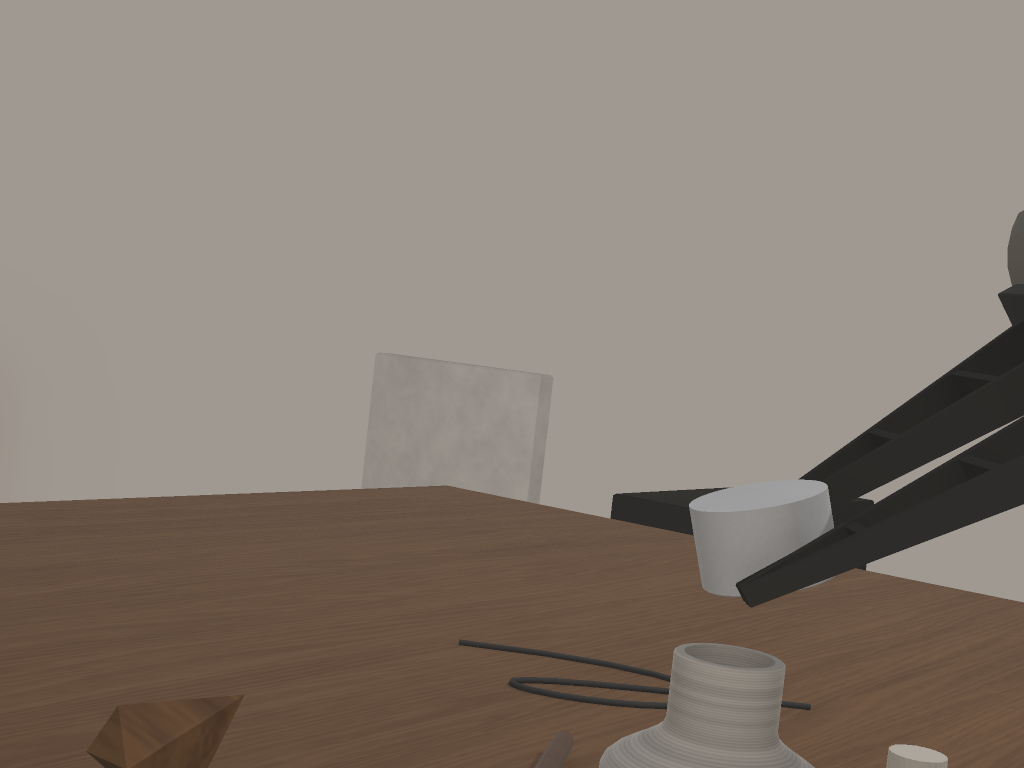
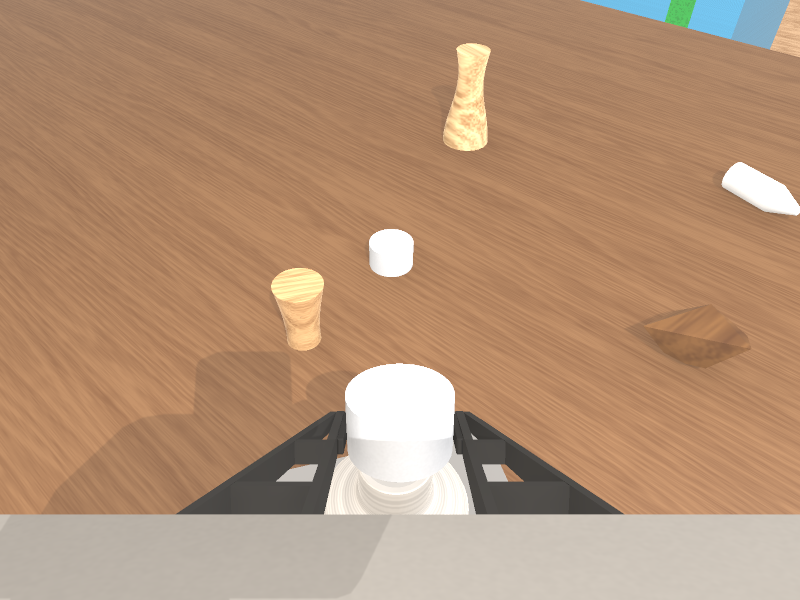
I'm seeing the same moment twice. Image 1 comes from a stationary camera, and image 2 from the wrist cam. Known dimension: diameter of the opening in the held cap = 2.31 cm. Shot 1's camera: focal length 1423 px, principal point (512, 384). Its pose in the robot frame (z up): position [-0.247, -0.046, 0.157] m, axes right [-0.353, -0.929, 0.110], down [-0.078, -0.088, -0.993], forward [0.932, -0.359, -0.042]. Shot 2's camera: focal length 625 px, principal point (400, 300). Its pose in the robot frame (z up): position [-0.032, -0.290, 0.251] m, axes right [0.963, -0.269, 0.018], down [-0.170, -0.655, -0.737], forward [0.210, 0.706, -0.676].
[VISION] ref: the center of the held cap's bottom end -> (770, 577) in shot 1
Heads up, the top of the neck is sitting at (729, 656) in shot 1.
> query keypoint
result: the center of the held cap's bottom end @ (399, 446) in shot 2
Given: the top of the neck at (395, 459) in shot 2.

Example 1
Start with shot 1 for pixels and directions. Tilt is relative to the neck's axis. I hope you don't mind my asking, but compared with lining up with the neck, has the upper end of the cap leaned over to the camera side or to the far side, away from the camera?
Camera side

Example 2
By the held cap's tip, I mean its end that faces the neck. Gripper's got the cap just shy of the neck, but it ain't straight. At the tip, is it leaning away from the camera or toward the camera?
Away

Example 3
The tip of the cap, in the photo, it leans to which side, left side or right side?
right

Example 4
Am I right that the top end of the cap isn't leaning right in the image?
Yes

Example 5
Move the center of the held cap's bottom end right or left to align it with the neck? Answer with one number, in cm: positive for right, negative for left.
-0.6

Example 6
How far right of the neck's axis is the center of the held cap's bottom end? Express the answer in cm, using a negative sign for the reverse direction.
0.6

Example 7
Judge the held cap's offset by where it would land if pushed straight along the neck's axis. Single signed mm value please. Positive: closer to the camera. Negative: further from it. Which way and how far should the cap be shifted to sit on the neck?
3
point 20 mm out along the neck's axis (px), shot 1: (741, 556)
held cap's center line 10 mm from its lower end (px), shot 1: (763, 528)
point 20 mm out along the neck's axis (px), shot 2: (396, 416)
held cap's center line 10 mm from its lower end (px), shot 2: (399, 415)
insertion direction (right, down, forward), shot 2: [-0.02, 0.74, 0.68]
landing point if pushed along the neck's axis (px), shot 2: (398, 480)
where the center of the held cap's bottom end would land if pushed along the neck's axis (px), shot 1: (761, 657)
